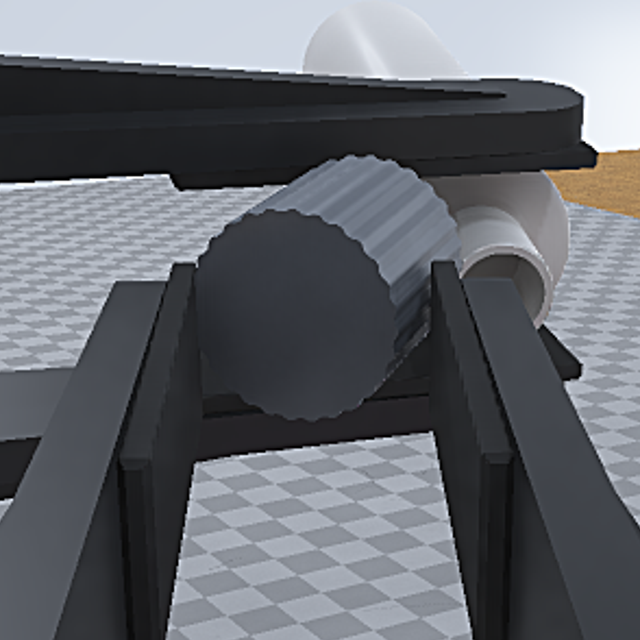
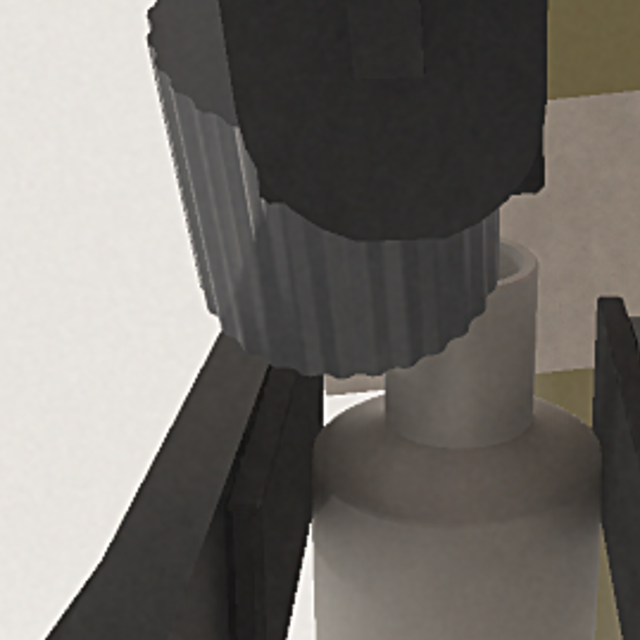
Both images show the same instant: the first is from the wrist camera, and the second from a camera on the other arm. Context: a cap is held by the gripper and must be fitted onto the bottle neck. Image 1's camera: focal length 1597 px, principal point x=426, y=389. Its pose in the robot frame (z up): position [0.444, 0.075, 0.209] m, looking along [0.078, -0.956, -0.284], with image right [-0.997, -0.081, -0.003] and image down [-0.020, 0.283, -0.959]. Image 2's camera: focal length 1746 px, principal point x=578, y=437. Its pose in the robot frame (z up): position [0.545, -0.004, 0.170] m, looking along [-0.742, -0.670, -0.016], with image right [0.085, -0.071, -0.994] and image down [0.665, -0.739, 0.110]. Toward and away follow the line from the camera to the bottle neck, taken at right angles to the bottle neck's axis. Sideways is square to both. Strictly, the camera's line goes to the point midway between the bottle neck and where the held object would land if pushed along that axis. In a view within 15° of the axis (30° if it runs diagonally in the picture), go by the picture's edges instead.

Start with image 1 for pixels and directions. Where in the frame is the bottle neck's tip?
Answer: x=500, y=296
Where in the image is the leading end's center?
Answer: x=367, y=252
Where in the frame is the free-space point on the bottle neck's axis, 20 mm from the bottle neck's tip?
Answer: x=548, y=380
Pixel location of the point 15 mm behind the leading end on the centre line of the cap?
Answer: x=307, y=304
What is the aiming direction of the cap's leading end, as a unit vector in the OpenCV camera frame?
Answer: [0.29, -0.35, 0.89]
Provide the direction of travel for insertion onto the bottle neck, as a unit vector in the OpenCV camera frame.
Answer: [-0.16, -0.41, 0.90]
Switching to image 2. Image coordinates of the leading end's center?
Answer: x=350, y=260
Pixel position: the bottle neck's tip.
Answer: x=461, y=259
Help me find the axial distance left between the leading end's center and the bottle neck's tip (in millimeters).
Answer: 5 mm
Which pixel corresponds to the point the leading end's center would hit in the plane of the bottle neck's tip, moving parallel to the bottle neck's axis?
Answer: x=351, y=341
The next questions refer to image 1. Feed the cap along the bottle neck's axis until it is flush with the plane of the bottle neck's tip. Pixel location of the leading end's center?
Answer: x=360, y=233
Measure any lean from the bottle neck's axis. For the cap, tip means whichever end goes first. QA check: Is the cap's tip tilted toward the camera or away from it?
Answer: The tip is tilted 14° away from the camera.
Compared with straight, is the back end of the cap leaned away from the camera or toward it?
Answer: Toward the camera
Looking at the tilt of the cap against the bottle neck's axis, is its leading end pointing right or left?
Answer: Right
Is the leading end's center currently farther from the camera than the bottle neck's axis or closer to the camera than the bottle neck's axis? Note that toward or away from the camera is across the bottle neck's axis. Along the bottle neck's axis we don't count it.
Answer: Closer
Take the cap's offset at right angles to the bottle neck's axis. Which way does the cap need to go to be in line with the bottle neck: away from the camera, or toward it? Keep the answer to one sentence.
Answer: It needs to go away from the camera.
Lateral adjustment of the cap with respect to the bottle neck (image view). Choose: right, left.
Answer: Right
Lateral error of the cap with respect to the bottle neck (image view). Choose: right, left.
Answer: Left
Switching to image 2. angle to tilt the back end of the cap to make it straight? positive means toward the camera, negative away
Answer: -26°
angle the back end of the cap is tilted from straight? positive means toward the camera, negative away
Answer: +26°
